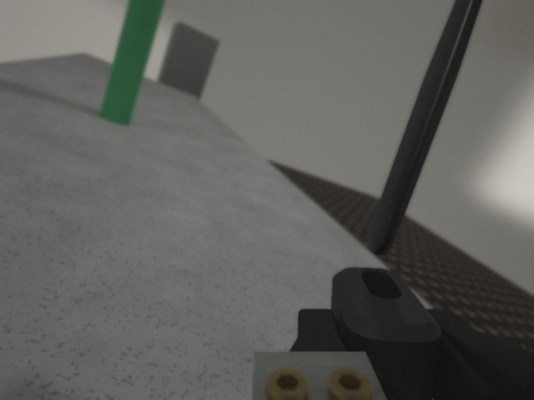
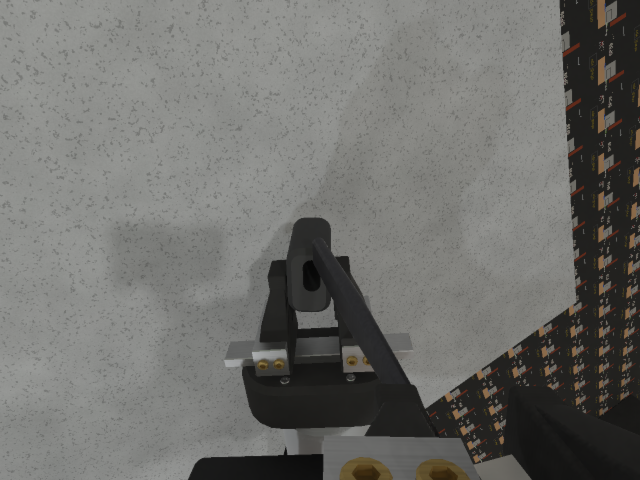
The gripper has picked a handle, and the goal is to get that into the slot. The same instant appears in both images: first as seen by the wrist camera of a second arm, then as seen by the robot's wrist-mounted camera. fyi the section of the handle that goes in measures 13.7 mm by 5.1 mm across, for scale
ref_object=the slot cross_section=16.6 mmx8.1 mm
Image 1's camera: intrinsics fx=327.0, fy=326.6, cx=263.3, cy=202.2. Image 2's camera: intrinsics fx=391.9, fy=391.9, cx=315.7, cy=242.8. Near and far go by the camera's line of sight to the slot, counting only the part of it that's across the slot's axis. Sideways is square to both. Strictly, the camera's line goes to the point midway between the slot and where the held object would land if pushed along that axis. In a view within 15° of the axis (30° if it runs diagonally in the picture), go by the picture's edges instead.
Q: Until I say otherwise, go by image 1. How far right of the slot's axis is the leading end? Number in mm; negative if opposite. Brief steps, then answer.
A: Leading end at [375, 250], slot at [380, 283]
Gap along the axis ≈ 3.4 mm
Pushed straight in, it lands at [374, 261]
Its miss has a component of 7.4 px left
Scale that way ≈ 3.66 px/mm
Offset = 7.4 / 3.66 = 2.0 mm
So: -2.0
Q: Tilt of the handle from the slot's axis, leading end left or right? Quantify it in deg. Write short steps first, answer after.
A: Leading end at [375, 250]
50 mm back along its center line: [435, 89]
If it were straight, that would be at [387, 82]
The difference has a component of 49.1 px right
At about 3.88 px/mm, that's 49.1 / 3.88 = 12.7 mm
Its tail end leans asin(12.7 / 50) = 15° that way, so its leading end points left
So: 15 deg left
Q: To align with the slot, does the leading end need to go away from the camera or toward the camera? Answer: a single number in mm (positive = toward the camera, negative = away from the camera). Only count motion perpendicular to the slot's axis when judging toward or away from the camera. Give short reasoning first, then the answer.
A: Image 1: leading end at [375, 250], slot at [380, 283]
Image 2: leading end at [316, 248], slot at [311, 276]
Let g be the gap along the axis, d the offset away from image 1's camera, and s the offset to the right in image 1
s ≈ -2.0 mm
In image 1 it looks 9.7 mm out along the axis: 0.91 g + 0.41 d = 9.7
In image 2 it looks -12.3 mm out along the axis: 0.5 g - 0.85 d + 0.17 s = -12.3
Solving: g = 3.4 mm, d = 16.1 mm
So: 16.1
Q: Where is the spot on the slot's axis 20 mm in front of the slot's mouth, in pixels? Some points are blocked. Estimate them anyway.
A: [386, 210]
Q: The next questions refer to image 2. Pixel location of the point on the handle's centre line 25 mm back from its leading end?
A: [332, 274]
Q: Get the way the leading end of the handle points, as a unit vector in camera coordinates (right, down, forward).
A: [-0.24, -0.39, 0.89]
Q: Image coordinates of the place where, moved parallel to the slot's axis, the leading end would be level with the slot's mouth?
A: [316, 244]
